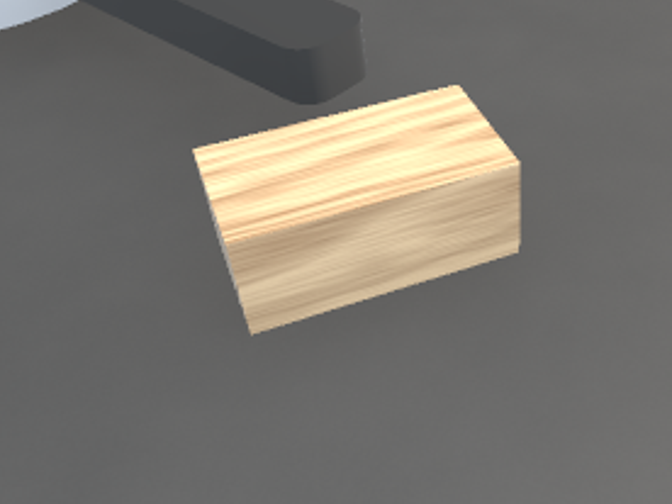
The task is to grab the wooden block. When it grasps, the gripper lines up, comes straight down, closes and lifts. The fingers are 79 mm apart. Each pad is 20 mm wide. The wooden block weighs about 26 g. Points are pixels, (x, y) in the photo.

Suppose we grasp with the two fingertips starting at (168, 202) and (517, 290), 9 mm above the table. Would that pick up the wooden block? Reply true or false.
true
